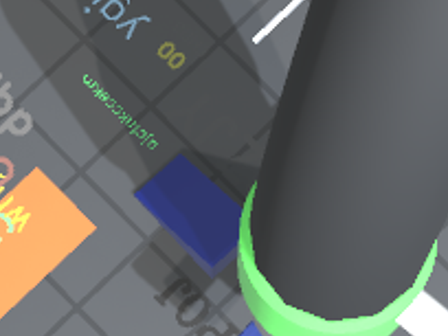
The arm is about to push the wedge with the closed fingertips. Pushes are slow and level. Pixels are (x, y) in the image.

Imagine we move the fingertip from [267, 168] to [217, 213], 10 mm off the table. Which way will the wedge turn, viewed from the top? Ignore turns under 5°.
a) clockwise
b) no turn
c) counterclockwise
b
